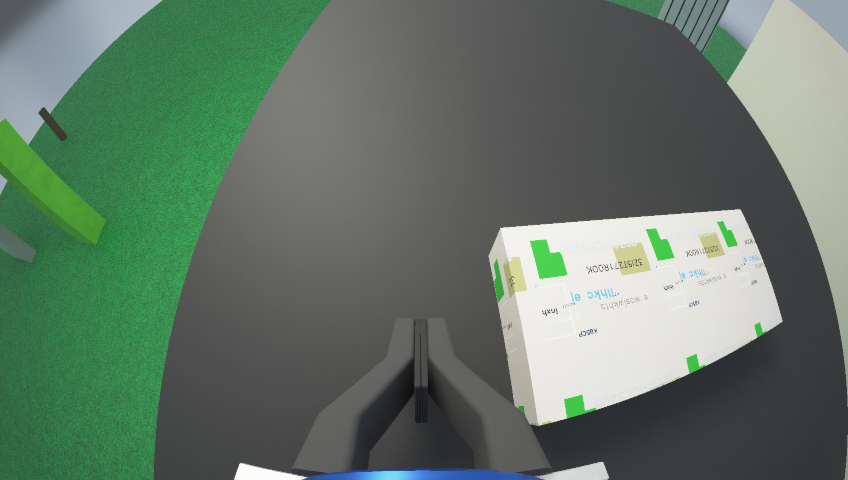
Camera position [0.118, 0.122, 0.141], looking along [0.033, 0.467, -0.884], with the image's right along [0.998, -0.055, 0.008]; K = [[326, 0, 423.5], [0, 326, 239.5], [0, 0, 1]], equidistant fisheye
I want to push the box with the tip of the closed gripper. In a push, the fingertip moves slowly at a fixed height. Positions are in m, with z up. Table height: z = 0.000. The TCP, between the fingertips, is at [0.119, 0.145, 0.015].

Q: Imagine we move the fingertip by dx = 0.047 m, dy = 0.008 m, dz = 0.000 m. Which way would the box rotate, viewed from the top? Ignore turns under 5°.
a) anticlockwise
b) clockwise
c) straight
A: c
